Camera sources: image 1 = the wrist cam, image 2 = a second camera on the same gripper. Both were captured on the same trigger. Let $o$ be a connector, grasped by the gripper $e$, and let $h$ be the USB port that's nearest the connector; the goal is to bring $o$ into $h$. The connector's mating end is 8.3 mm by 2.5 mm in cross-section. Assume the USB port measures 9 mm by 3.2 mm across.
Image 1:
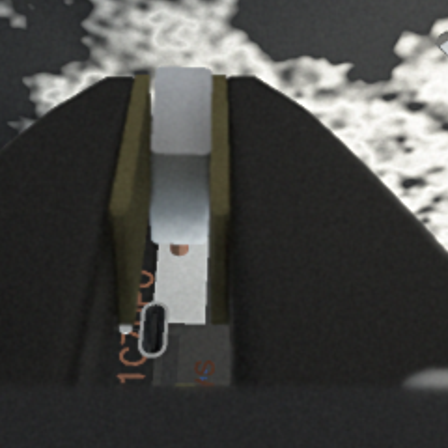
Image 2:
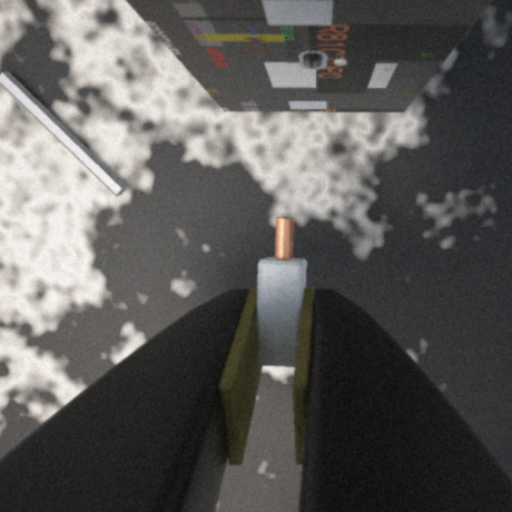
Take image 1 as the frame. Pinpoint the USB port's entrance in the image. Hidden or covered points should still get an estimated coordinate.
[153, 328]
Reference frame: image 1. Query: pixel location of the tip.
[179, 232]
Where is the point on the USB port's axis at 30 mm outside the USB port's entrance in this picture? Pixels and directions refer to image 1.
[142, 203]
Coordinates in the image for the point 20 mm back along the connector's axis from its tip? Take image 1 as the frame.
[182, 133]
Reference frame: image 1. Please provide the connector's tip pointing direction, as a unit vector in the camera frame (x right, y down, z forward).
[-0.03, 0.70, 0.71]
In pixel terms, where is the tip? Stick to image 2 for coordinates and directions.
[285, 217]
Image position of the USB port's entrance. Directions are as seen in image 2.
[313, 60]
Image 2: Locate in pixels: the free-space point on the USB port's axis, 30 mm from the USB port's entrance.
[314, 248]
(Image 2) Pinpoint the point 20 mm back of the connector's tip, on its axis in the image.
[281, 333]
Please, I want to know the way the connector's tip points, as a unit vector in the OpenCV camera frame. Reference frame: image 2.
[0.05, -0.98, -0.19]
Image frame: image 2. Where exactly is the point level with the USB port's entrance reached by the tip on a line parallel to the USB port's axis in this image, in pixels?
[282, 59]
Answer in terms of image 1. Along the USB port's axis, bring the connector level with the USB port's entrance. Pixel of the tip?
[185, 332]
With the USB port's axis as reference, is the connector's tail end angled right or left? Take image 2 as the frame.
left
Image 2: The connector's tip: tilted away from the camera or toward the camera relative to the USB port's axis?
away
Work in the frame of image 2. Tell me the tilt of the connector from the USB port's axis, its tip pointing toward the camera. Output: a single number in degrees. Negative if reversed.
-2
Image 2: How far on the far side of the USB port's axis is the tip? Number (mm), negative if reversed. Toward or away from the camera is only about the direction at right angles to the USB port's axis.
-0.4
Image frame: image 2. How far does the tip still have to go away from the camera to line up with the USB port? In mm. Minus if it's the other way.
0.4
